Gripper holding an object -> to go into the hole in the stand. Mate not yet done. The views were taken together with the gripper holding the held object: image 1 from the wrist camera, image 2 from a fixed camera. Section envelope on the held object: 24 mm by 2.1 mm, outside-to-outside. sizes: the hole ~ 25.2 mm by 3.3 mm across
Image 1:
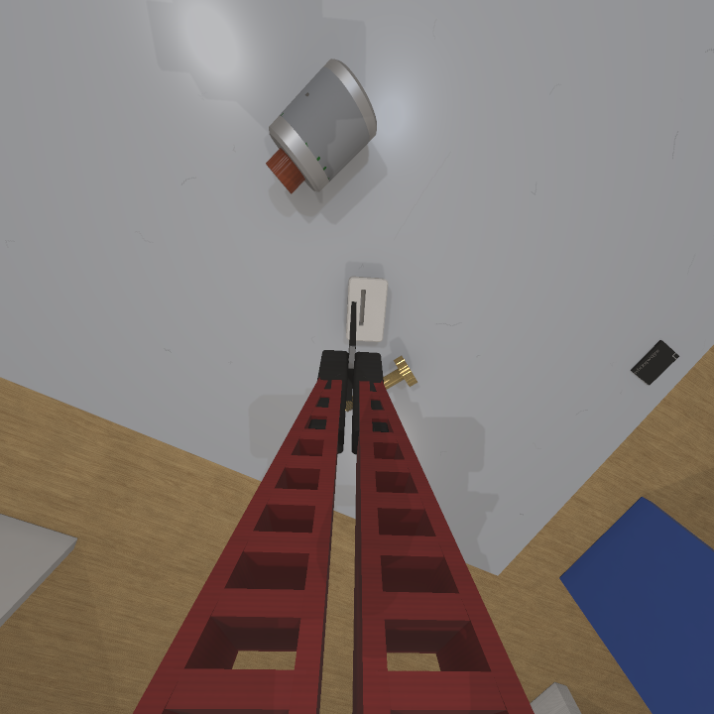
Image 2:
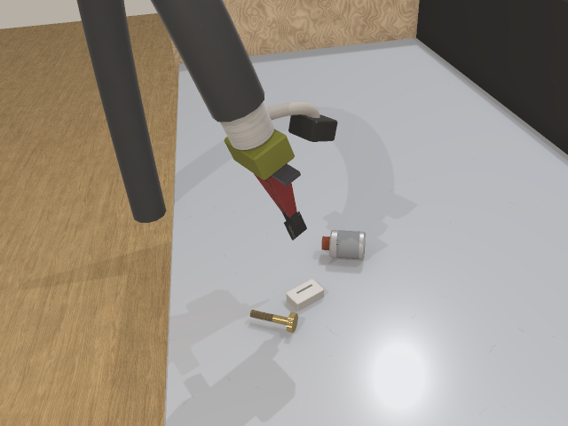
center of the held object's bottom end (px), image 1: [352, 327]
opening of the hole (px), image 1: [362, 308]
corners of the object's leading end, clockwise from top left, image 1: [351, 301], [356, 301], [353, 351], [348, 350]
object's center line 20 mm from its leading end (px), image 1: [351, 354]
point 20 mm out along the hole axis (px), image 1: [364, 312]
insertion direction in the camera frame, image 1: [-0.06, -0.31, 0.95]
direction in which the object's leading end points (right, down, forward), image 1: [0.00, -0.58, 0.81]
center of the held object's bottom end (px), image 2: [299, 234]
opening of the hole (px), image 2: [304, 288]
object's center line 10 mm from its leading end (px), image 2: [297, 229]
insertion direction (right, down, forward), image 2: [0.06, 0.82, 0.57]
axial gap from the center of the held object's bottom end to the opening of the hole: 83.6 mm
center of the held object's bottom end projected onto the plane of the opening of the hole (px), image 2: [302, 283]
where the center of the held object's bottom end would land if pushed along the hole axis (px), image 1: [348, 302]
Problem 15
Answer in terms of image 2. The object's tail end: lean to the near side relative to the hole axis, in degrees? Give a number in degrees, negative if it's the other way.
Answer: +9
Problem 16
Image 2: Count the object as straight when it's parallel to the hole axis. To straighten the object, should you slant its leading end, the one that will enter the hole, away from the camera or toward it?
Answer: toward
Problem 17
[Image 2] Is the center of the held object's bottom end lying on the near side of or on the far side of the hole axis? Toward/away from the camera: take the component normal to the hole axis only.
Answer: far side
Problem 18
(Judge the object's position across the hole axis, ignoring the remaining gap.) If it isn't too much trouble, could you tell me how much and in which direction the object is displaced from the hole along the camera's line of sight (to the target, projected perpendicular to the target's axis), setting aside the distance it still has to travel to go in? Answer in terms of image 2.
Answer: 9.9 mm away from the camera
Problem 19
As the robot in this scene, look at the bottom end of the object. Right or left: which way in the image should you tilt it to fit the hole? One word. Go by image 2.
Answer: left
